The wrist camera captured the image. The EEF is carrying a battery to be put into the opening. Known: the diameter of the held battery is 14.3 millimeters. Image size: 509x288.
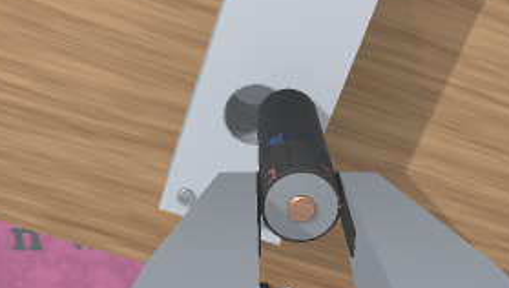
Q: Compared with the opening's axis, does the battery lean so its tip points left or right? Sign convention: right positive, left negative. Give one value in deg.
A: 0
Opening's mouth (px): (256,116)
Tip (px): (287,117)
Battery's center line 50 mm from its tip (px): (301,207)
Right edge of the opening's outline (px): (287,113)
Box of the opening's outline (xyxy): [225, 86, 287, 146]
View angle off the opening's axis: 18°
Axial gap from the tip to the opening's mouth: 0.18 cm
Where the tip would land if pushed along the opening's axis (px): (286,115)
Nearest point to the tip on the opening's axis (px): (256,119)
